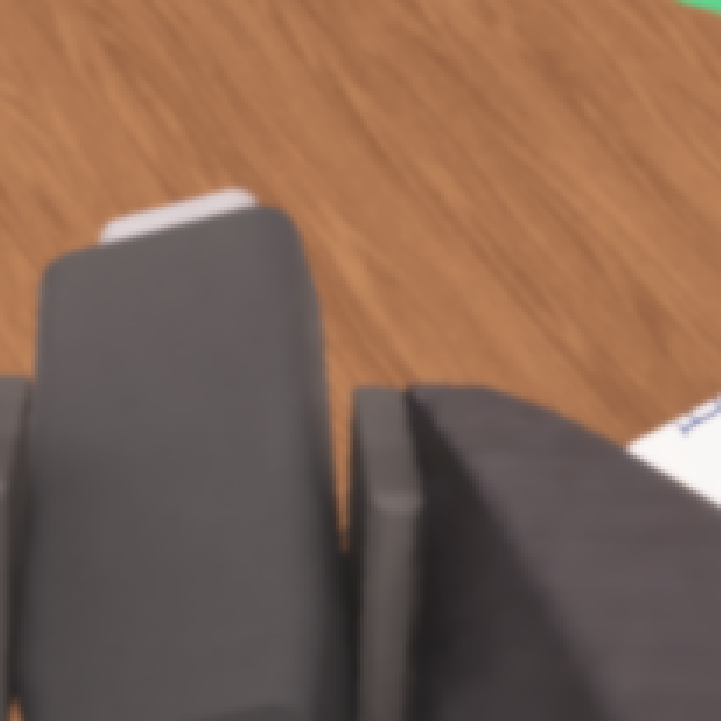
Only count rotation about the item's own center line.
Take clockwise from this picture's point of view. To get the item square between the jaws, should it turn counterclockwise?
No
